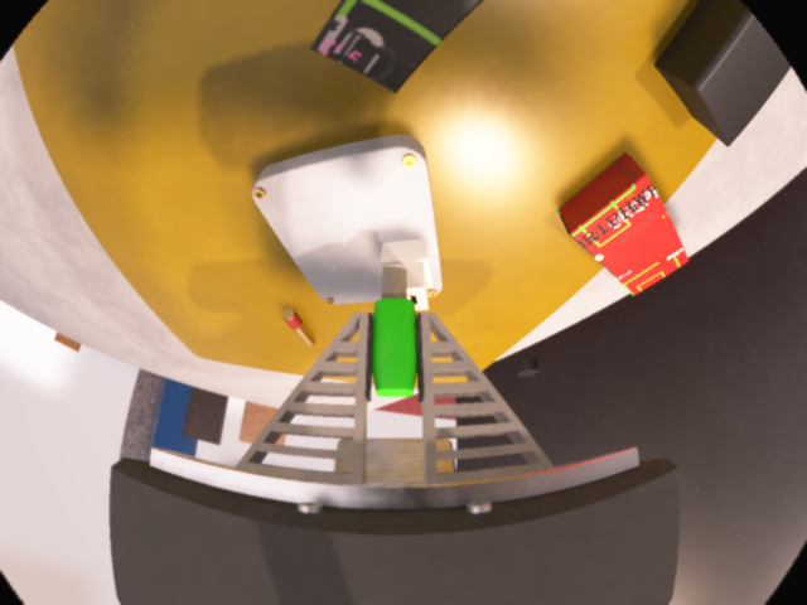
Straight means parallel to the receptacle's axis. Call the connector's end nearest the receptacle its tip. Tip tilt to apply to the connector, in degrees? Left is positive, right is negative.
-2°

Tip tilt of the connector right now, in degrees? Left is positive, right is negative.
+2°

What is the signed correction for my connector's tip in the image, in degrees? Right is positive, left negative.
2°

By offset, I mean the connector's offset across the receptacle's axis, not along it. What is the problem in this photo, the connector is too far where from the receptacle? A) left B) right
A

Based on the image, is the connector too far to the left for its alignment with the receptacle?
Yes

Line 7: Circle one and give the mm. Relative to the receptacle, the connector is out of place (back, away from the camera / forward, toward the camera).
Forward, toward the camera, 29 mm

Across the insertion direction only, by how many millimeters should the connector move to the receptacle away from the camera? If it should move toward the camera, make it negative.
+29 mm

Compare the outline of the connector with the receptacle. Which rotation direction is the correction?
Counterclockwise

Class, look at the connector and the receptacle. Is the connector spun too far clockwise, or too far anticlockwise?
clockwise
